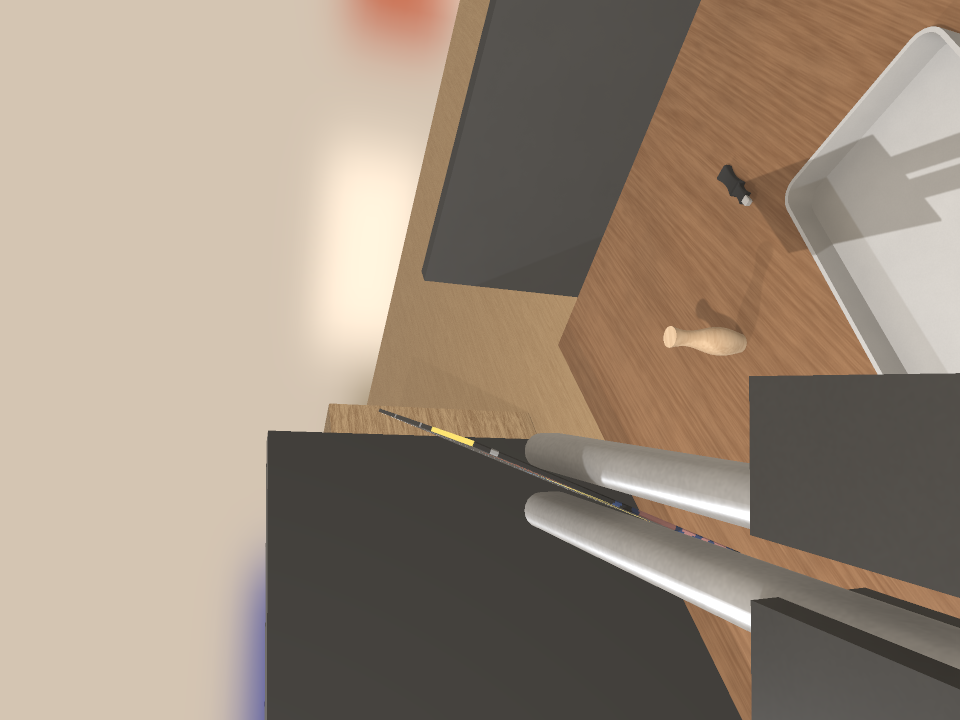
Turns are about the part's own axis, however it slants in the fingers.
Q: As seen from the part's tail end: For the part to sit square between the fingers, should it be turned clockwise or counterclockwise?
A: counterclockwise
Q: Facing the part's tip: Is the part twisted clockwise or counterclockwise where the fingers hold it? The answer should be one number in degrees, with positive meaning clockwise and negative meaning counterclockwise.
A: -23
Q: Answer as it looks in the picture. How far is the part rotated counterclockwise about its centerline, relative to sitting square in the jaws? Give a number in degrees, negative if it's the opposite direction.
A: -23
